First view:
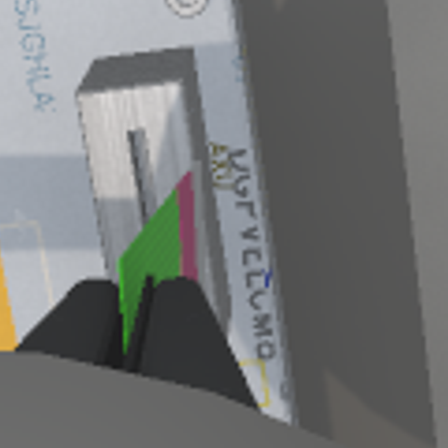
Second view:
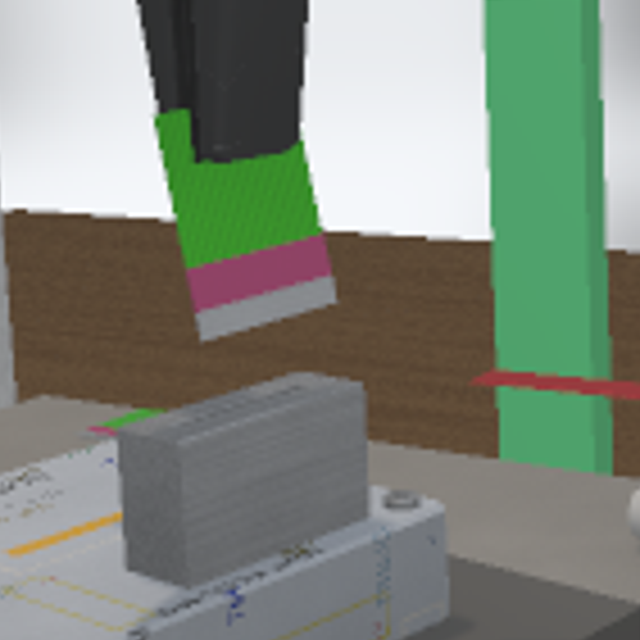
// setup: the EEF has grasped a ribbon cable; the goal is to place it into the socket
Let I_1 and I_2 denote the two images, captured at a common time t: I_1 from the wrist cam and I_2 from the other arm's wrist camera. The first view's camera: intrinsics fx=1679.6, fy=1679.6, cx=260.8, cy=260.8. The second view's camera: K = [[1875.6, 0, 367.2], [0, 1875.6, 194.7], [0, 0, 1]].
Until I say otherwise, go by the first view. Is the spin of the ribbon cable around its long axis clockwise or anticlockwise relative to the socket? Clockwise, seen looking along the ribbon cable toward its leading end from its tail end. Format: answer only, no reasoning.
Clockwise

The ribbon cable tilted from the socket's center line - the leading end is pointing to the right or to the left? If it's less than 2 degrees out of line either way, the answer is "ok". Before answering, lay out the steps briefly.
Leading end at [203, 260]
10 mm back along its center line: [181, 293]
If it were straight, that would be at [198, 289]
The difference has a component of 15.4 px to the left
At about 9.15 px/mm, that's 15.4 / 9.15 = 1.7 mm
Its tail end leans asin(1.7 / 10) = 10° that way, so its leading end points to the right
Final answer: Right

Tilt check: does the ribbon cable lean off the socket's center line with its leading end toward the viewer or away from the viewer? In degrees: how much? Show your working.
Leading end at [203, 260]
10 mm back along its center line: [181, 293]
If it were straight, that would be at [198, 289]
The difference has a component of 8.1 px away from the viewer
At about 8.61 px/mm, that's 8.1 / 8.61 = 0.9 mm
Its tail end leans asin(0.9 / 10) = 5° that way, so its leading end points toward the viewer
Final answer: Toward, 5 degrees

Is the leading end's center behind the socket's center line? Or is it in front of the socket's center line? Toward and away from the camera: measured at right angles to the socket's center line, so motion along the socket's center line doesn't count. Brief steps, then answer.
The first view: leading end at [203, 260], socket at [151, 230]
The second view: leading end at [271, 321], socket at [243, 403]
Let g be the gap along the axis, d the offset away from the first view's camera, and s the offset to the right in the first view
s ≈ 6.7 mm
In the first view it looks 1.6 mm out along the axis: 0.31 g + 0.95 d - 0.05 s = 1.6
In the second view it looks 11.0 mm out along the axis: 0.97 g - 0.1 d - 0.24 s = 11.0
Solving: g = 12.8 mm, d = -2.1 mm
Final answer: In front
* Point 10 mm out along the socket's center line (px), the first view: [144, 256]
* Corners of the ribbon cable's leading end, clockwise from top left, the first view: [196, 164], [201, 164], [209, 352], [204, 351]
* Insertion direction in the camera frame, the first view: [0.02, -0.32, 0.95]
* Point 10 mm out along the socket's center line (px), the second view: [239, 334]
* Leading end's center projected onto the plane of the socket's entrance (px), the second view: [276, 411]
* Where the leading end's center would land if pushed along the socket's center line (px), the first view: [209, 227]
